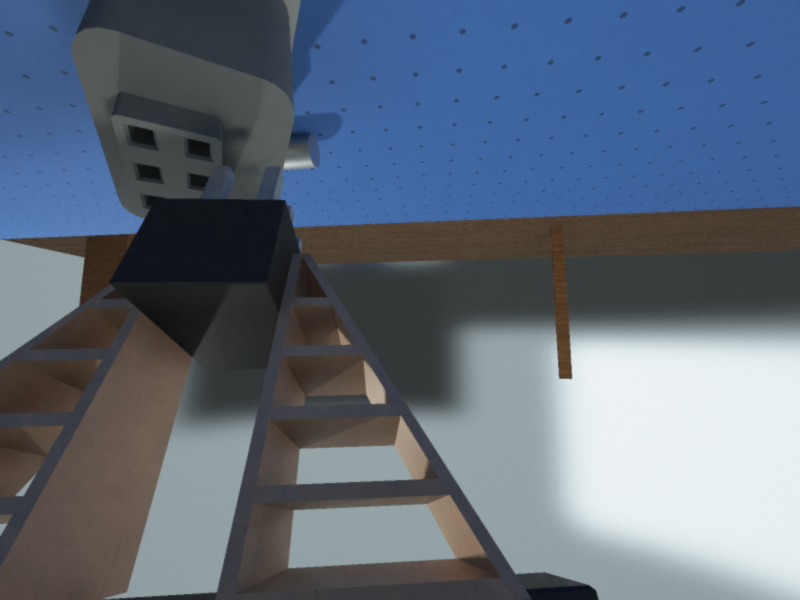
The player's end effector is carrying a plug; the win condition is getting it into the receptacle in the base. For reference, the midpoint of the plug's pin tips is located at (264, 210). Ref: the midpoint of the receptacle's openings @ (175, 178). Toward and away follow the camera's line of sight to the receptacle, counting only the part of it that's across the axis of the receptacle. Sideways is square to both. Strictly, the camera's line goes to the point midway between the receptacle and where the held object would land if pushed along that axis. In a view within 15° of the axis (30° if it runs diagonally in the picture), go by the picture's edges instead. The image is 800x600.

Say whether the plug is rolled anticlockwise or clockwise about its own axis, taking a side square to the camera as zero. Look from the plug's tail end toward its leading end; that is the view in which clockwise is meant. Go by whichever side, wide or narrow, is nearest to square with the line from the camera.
Anticlockwise
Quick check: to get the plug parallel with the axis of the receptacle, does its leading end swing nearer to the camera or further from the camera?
Nearer
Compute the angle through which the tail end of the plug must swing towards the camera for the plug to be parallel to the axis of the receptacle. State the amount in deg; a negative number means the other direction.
-5
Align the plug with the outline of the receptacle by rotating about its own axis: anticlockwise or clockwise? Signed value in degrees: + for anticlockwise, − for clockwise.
-22
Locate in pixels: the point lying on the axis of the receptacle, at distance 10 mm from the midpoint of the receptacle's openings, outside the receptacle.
(171, 206)
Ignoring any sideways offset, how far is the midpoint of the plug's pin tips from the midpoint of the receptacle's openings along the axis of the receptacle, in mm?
13 mm
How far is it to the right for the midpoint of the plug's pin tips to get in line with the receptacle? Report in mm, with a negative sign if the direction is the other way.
-22
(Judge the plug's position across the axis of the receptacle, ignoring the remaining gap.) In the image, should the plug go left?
Yes
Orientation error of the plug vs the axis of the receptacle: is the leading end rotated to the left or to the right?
Right
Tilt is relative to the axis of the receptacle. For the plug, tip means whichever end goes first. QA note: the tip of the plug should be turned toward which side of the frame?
Left
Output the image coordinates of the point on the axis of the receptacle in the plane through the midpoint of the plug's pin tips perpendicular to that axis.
(169, 216)
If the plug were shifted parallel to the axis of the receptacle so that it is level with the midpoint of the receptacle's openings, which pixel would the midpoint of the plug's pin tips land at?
(264, 174)
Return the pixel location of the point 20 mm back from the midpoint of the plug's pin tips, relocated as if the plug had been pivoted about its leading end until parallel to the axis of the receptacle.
(263, 273)
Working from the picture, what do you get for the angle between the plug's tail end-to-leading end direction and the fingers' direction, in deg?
0°
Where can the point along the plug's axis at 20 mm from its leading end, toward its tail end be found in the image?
(248, 266)
